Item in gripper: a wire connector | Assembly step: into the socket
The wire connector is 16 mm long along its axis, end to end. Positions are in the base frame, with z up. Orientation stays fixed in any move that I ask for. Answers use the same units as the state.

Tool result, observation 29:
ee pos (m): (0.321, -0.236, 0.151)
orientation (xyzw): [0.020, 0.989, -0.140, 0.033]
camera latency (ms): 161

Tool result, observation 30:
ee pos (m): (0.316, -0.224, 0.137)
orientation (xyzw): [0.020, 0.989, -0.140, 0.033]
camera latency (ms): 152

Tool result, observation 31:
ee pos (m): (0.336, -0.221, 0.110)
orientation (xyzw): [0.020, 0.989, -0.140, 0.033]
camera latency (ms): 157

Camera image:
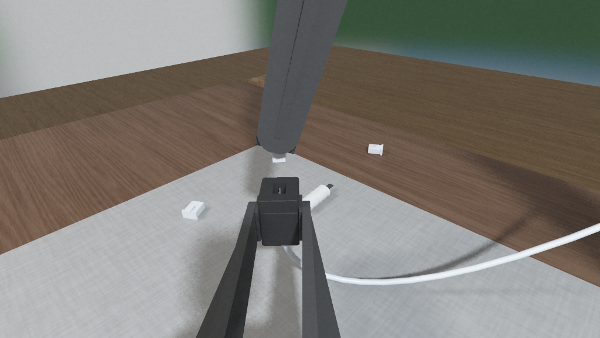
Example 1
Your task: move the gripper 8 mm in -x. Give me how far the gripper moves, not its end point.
(-0.008, 0.000, 0.000)
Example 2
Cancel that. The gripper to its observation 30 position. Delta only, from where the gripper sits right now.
(-0.020, -0.003, 0.027)
